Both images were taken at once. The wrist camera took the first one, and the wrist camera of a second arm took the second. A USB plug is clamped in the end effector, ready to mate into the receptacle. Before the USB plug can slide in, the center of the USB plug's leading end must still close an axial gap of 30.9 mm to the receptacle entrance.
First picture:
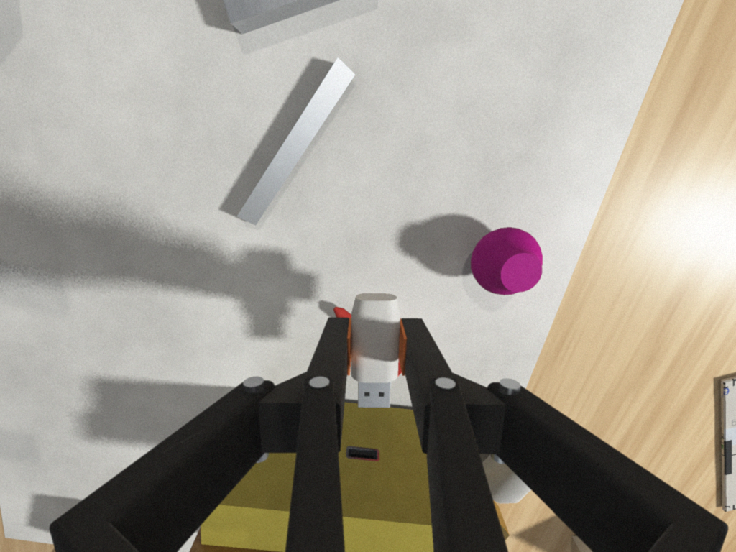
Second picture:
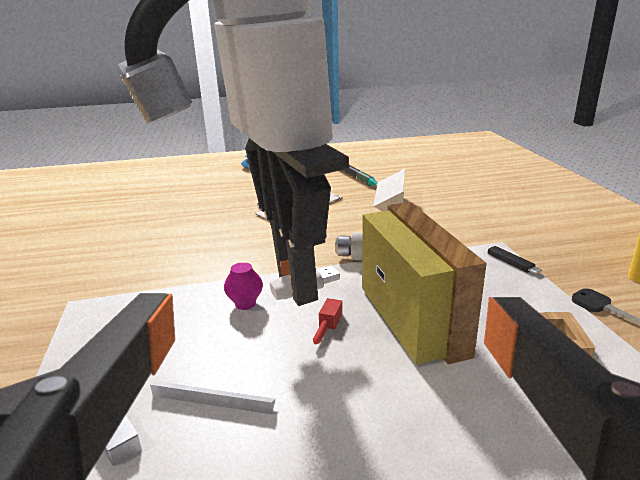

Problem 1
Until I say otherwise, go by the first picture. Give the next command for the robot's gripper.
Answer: Tilt the USB plug's back end 7° to the right and 2° nearer to the camera, pivoting on its tip. Move the USB plug 1.0 mm to the left and 7.0 mm further from the camera. Then guide it straight in.
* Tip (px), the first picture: (373, 404)
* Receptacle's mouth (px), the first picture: (362, 453)
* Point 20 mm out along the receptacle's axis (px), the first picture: (369, 414)
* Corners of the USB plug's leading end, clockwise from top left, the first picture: (357, 400), (389, 400), (390, 407), (357, 407)
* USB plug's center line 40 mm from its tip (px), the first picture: (376, 304)
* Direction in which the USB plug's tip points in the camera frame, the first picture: [-0.02, 0.97, 0.26]
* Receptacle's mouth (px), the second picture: (380, 273)
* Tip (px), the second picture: (336, 272)
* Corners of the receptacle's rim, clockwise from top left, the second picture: (377, 265), (384, 274), (384, 281), (377, 272)
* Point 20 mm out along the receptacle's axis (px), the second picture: (352, 278)
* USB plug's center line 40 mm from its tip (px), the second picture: (277, 289)
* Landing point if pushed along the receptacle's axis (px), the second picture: (380, 264)
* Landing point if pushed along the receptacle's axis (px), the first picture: (363, 467)
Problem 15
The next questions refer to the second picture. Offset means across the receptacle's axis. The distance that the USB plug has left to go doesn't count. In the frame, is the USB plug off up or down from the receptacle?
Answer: up
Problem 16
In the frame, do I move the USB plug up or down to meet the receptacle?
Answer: down
